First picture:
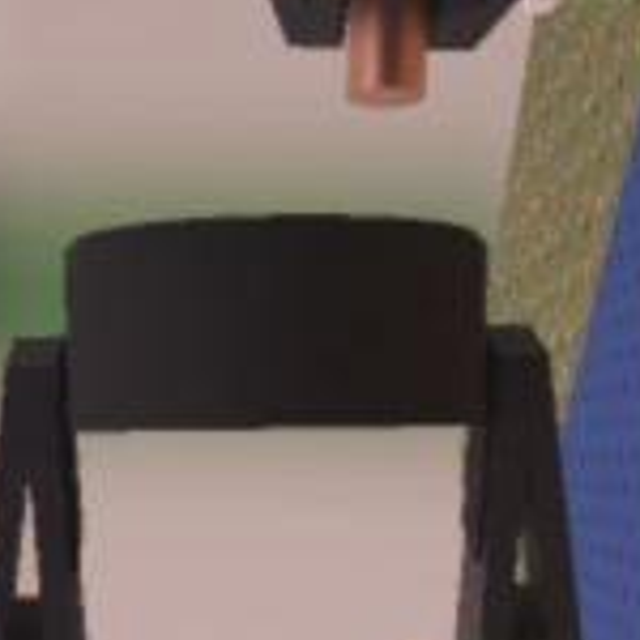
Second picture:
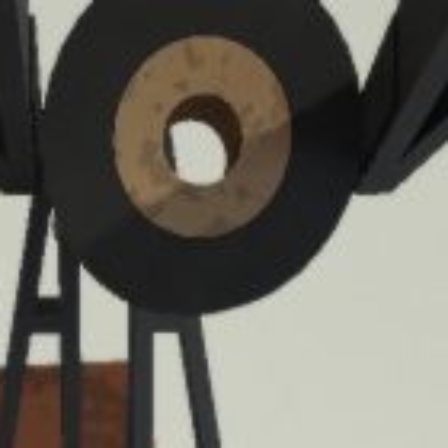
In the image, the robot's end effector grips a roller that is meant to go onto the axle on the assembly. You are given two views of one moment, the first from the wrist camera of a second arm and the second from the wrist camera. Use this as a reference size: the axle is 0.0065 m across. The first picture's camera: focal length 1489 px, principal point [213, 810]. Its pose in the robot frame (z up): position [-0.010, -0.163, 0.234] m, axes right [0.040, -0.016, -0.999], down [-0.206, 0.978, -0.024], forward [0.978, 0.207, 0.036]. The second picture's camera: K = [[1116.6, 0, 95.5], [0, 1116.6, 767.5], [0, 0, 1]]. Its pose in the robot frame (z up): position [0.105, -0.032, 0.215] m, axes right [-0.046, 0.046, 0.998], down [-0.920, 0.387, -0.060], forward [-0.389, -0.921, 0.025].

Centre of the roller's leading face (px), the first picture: [274, 242]
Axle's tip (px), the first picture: [385, 98]
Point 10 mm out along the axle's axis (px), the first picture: [380, 227]
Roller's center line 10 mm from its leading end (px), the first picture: [274, 368]
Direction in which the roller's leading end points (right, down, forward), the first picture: [-0.01, -0.97, -0.25]
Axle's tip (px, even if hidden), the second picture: [110, 156]
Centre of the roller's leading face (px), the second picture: [189, 161]
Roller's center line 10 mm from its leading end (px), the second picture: [197, 147]
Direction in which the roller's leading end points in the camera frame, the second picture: [-0.01, -0.35, 0.94]
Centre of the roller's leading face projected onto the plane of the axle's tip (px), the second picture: [178, 171]
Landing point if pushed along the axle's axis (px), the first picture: [278, 90]

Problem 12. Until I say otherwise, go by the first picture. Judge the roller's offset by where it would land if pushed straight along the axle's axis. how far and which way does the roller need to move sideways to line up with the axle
9 mm right

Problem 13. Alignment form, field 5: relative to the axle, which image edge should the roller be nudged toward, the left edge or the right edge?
Right edge

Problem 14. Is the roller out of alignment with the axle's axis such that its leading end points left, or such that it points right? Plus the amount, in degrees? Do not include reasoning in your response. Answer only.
Left, 2 deg

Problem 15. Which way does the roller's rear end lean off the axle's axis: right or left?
Right

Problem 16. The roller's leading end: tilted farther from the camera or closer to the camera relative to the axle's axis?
Closer

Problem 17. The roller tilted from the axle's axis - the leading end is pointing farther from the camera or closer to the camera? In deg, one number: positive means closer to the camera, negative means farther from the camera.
2

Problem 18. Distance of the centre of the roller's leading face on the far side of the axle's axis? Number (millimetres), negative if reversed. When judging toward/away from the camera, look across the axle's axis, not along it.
-2

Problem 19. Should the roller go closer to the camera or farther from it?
Farther

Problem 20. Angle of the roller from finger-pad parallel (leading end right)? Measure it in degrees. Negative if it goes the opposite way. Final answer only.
1
